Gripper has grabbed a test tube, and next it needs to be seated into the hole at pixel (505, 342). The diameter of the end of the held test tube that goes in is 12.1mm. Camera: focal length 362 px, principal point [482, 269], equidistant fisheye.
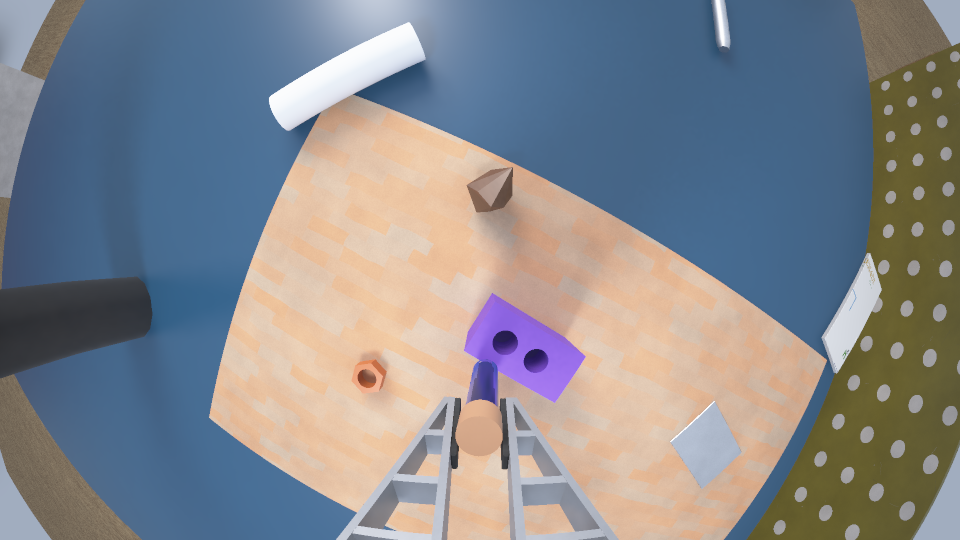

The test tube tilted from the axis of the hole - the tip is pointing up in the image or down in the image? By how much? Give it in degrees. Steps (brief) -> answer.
Tip at [485, 370]
50 mm back along its center line: [481, 414]
If it were straight, that would be at [486, 412]
The difference has a component of 2.3 px down in the image
At about 2.55 px/mm, that's 2.3 / 2.55 = 0.9 mm
Its rear end leans asin(0.9 / 50) = 1° that way, so its tip points up in the image
=> 1 degree up

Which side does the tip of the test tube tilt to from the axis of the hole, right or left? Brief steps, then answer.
Tip at [485, 370]
50 mm back along its center line: [481, 414]
If it were straight, that would be at [486, 412]
The difference has a component of 5.7 px left
At about 2.87 px/mm, that's 5.7 / 2.87 = 2.0 mm
Its rear end leans asin(2.0 / 50) = 2° that way, so its tip points right
=> Right

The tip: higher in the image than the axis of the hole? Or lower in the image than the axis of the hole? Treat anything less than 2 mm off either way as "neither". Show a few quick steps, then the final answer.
Tip at [485, 370], hole at [505, 342]
Gap along the axis ≈ 6.4 mm
Pushed straight in, it lands at [485, 366]
Its miss has a component of 23.8 px down in the image
Scale that way ≈ 1.93 px/mm
Offset = 23.8 / 1.93 = 12.3 mm
=> Lower

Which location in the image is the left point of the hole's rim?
[492, 342]

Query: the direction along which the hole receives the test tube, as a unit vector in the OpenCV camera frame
[0.00, -0.02, 1.00]

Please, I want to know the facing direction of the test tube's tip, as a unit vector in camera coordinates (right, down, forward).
[0.04, -0.04, 1.00]

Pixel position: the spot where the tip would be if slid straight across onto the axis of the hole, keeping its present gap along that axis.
[506, 345]

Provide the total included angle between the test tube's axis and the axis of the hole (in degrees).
2
